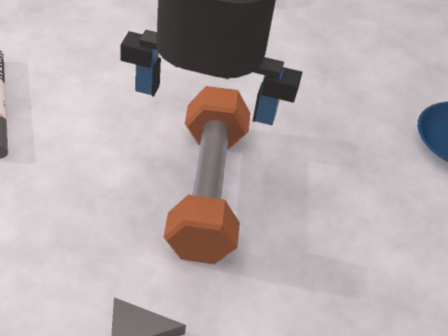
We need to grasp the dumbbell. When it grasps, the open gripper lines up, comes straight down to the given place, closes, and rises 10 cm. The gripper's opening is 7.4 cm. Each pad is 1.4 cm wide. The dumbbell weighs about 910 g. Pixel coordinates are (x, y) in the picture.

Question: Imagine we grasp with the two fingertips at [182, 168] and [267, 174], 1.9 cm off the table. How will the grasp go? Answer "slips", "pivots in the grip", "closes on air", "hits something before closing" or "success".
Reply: success
